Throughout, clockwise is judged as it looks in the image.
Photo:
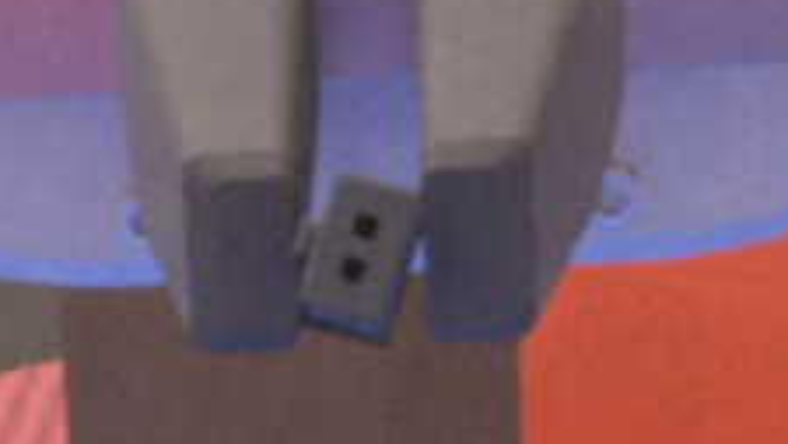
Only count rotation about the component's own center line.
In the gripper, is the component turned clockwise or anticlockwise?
Clockwise
